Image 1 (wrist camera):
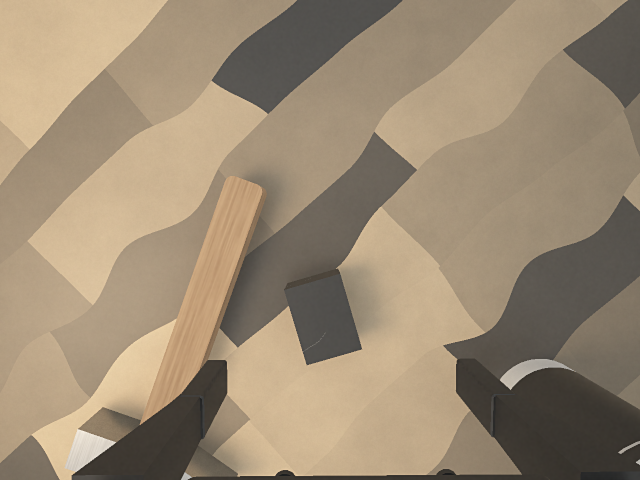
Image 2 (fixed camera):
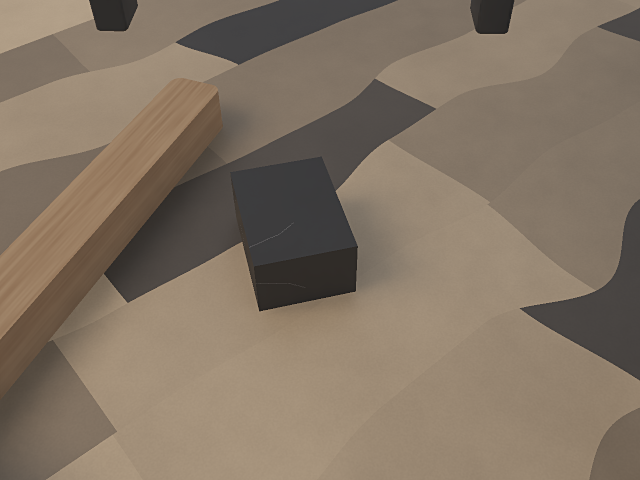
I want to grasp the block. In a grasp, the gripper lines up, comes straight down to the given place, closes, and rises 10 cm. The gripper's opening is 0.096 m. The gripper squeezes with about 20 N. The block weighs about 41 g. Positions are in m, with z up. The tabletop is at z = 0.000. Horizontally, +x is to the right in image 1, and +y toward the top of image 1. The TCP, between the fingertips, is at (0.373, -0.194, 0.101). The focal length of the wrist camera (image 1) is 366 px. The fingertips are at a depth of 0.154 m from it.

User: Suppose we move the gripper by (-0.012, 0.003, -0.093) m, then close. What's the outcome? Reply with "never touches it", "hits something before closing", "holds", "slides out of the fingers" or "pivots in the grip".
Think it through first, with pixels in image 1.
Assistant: Open fingertips: (244, 313) and (386, 312)
Their height above the table: 0.008 m
Way in: clear.
The fingers overlap it by 0.017 m from their tips.
Width at the pads: 0.040 m
Once gripped, the pads press on it about 10° from head-on.
Weight: about 41 g
Center of mass: (323, 314), 0.001 m horizontally from the middle of where it's gripped
The pads can hold that.
Answer: holds
